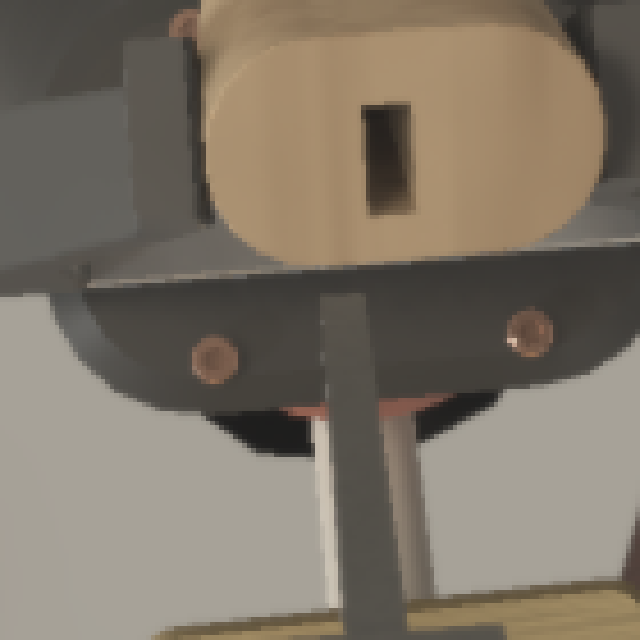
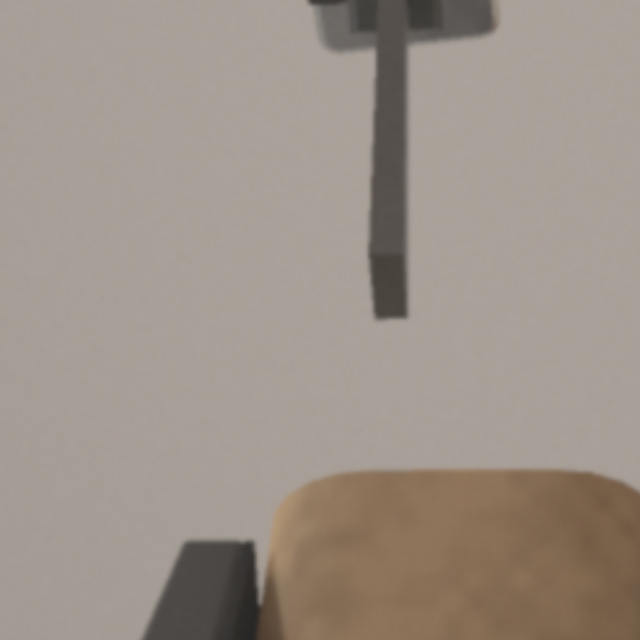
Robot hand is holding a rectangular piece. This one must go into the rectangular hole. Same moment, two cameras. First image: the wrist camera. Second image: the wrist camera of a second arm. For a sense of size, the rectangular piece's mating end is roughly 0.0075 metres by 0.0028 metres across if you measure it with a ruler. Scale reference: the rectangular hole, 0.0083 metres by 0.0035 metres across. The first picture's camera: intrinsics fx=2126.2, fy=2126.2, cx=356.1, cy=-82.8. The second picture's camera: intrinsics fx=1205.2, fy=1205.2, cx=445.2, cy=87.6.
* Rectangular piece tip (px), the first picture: (345, 351)
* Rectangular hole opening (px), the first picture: (389, 159)
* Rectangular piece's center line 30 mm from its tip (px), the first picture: (368, 582)
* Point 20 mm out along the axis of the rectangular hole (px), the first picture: (423, 268)
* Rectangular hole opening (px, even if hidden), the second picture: (448, 528)
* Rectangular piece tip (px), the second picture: (388, 287)
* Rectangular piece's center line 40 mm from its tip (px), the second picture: (393, 15)
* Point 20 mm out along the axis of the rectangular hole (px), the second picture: (451, 312)
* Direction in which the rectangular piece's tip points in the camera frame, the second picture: [0.02, 0.60, -0.80]
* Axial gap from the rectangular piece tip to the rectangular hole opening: 18 mm
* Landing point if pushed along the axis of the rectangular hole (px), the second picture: (375, 480)
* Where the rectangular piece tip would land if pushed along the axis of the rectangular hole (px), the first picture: (324, 246)
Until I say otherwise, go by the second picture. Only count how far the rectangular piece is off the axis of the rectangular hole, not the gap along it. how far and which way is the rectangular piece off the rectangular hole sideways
5 mm left
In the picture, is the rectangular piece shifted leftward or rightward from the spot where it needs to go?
It's shifted leftward.
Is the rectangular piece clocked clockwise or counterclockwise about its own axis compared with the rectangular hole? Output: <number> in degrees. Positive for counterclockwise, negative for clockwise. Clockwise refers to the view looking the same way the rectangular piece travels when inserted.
0
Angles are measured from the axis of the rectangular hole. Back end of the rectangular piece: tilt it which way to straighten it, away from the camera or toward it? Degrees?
Toward the camera, 3°
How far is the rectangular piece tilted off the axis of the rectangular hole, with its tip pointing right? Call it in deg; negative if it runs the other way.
2
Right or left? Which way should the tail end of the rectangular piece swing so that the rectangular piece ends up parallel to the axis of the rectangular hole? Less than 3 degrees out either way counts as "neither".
neither
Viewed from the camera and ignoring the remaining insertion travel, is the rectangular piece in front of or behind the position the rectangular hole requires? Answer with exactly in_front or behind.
in_front
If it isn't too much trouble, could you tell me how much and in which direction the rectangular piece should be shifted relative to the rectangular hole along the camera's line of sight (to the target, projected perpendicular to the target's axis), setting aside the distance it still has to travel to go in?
6 mm away from the camera
